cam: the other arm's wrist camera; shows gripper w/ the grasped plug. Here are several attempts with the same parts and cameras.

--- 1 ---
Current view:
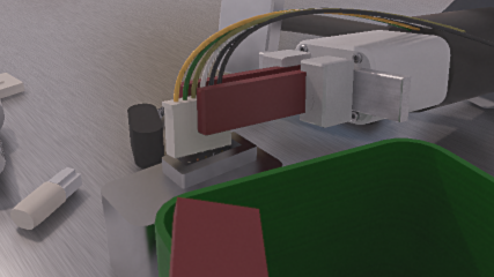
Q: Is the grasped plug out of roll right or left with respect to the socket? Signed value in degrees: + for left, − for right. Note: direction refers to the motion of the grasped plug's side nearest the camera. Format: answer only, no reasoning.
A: 0
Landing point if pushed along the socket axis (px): x=199, y=153

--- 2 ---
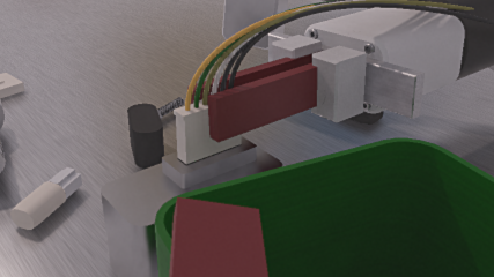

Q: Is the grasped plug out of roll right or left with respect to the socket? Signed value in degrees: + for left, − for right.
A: 0
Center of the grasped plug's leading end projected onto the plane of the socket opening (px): x=210, y=151

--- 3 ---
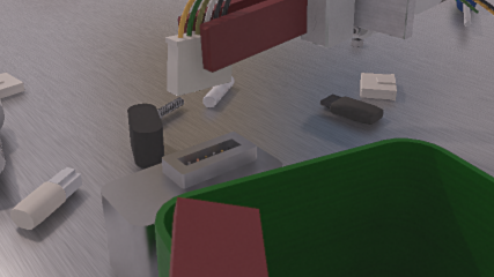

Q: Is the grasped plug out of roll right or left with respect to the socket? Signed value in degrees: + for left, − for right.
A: -4
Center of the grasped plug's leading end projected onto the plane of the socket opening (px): x=201, y=145
